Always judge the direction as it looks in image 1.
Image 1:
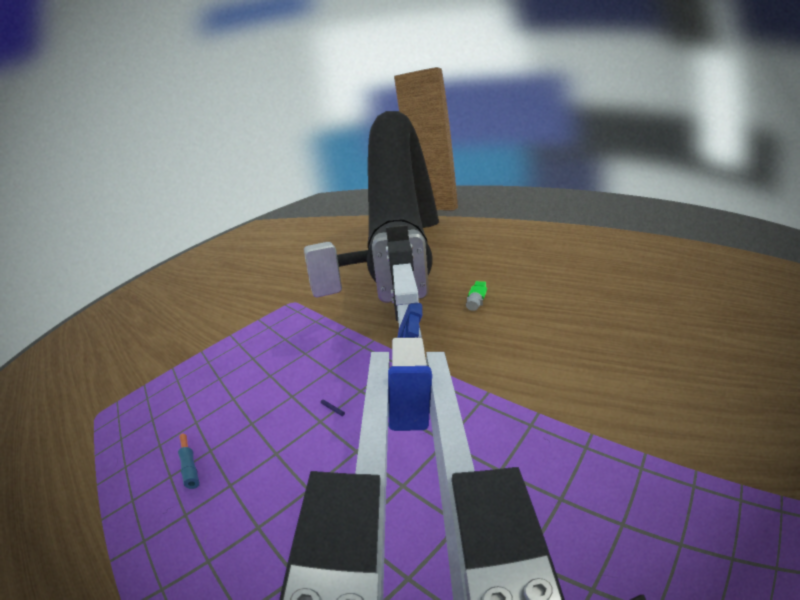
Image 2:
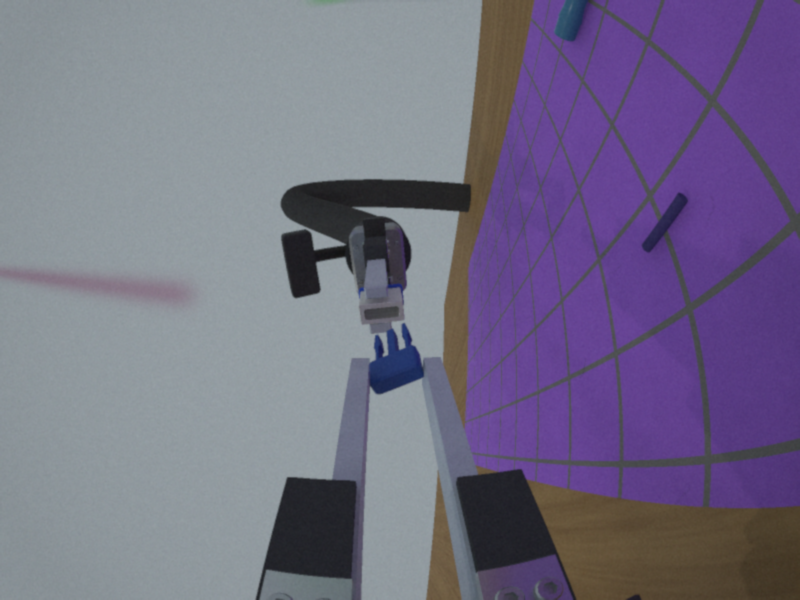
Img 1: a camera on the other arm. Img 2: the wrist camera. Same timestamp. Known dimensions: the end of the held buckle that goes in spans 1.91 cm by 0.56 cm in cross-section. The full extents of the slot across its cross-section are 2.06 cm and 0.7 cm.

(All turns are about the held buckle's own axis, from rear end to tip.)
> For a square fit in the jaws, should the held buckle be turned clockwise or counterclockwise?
Counterclockwise
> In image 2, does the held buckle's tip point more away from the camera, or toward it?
Away
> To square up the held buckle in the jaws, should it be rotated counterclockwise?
Yes
